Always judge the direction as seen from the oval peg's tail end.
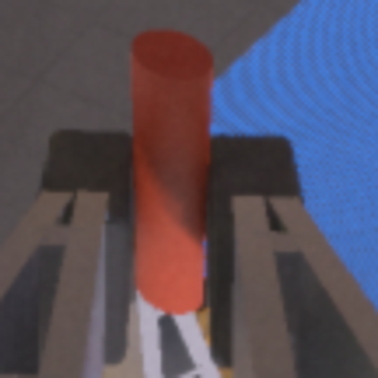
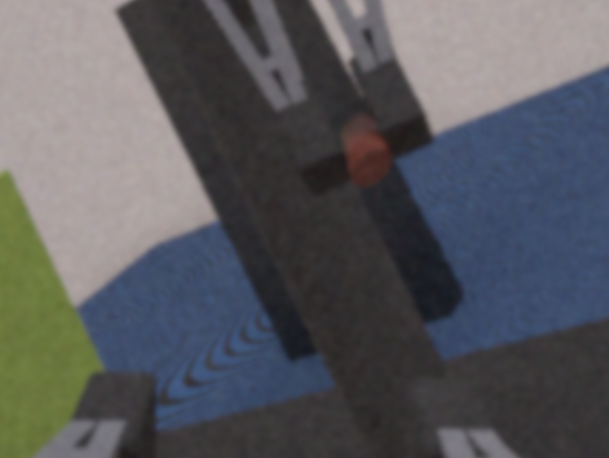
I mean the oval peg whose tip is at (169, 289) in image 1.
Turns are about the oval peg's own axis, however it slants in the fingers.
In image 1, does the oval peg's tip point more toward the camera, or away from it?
Away
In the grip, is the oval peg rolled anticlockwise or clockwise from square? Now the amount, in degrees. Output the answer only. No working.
Clockwise, 17°
